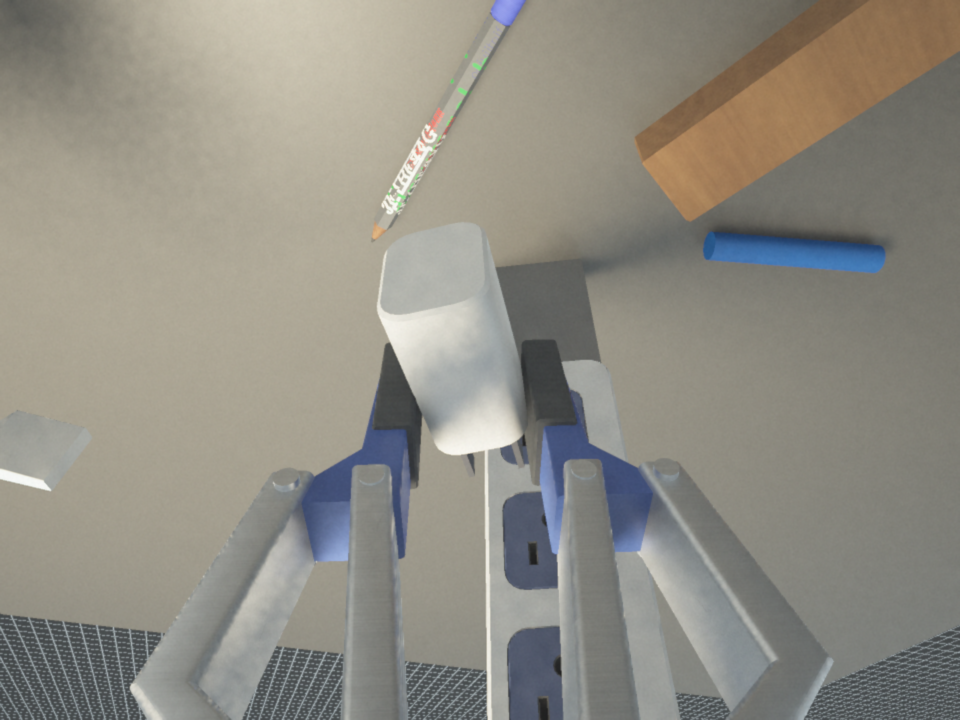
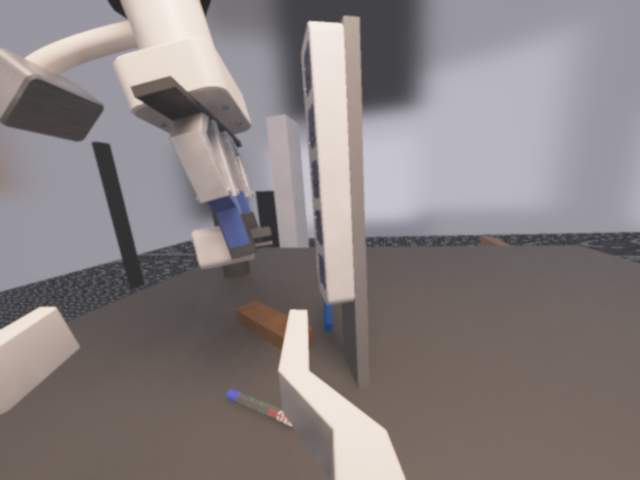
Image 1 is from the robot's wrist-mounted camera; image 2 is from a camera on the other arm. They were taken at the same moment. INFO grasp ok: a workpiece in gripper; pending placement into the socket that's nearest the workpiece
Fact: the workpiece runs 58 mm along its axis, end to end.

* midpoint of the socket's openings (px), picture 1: x=552, y=536
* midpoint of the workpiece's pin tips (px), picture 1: x=495, y=448
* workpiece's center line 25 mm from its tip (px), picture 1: x=472, y=380
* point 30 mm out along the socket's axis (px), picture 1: x=547, y=481
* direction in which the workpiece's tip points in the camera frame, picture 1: [0.23, 0.72, 0.65]
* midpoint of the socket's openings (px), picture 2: x=318, y=227
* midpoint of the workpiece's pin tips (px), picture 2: x=271, y=236
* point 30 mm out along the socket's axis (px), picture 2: x=286, y=230
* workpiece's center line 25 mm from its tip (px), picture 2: x=241, y=241
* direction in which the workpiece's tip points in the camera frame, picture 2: [0.94, -0.20, 0.28]
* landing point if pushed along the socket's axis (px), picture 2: x=321, y=231
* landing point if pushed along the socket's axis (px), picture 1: x=510, y=533
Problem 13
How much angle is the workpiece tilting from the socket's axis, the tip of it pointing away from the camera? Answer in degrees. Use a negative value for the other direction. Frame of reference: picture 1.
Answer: -4
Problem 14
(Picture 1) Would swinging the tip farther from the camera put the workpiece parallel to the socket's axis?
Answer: yes
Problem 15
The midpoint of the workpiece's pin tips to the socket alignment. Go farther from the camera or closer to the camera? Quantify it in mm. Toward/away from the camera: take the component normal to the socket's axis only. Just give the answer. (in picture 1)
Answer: 2.8 mm closer
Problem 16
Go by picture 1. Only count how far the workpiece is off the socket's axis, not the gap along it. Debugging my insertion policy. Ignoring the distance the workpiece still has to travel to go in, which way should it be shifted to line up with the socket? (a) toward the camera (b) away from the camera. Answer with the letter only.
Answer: a
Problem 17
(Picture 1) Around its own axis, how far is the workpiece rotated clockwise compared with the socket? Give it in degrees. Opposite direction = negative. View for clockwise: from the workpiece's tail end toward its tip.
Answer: -3
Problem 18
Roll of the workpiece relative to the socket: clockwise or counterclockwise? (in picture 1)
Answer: counterclockwise
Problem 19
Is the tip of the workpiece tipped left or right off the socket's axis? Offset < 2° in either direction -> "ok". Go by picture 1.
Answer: right
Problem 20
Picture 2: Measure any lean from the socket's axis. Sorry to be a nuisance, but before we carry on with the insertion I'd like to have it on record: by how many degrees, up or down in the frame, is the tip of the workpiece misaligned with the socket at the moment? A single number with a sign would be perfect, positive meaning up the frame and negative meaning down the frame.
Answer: +5°
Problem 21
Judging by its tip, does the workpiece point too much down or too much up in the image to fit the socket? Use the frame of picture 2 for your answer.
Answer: up
